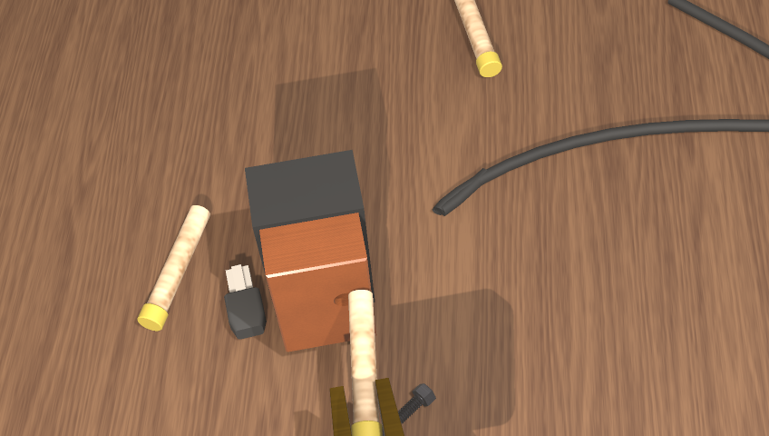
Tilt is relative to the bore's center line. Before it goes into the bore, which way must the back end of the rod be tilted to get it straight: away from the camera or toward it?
The back end must be tilted 4.7° toward the camera.
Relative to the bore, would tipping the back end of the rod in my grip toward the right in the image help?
Yes
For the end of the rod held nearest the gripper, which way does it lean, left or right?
left
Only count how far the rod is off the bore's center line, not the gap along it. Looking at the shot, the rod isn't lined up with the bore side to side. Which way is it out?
Right
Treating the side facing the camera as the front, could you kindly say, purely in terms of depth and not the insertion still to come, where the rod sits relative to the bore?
In front of it
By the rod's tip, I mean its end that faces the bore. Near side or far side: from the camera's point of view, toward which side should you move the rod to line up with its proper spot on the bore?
Far side
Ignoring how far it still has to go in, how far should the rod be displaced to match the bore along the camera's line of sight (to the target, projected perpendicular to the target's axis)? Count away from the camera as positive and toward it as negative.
+4 mm
